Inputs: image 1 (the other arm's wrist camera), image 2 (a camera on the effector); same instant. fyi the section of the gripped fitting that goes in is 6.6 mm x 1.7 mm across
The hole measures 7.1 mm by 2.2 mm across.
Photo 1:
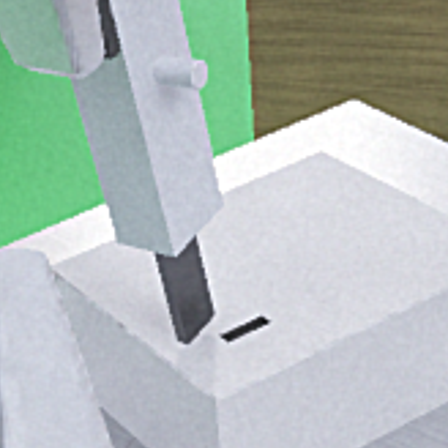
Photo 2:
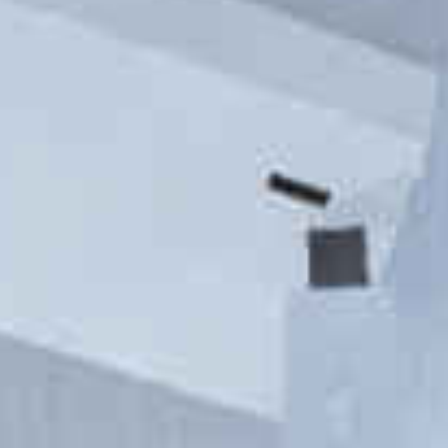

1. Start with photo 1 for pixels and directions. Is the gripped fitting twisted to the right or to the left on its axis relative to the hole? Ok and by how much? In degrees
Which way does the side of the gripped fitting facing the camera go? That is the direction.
right, 21 degrees
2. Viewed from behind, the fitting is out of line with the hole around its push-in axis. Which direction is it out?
Counterclockwise
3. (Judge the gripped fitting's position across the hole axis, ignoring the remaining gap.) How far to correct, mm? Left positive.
-6.3 mm
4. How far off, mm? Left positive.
6.3 mm
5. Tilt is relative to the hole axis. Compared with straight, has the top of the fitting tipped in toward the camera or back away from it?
It has tipped 4 degrees in toward the camera.
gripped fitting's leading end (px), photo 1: (196, 329)
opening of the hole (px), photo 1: (245, 328)
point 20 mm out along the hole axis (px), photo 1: (236, 196)
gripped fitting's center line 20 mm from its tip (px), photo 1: (165, 206)
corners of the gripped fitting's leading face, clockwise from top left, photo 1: (205, 312), (215, 315), (188, 346), (177, 343)
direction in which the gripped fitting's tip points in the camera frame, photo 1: [0.27, 0.74, 0.61]
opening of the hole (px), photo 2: (298, 190)
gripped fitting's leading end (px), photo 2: (336, 234)
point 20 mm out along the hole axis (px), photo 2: (273, 285)
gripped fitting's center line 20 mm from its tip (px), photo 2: (341, 340)
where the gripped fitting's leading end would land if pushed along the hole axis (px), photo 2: (337, 229)
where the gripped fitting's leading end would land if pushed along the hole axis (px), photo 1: (197, 335)
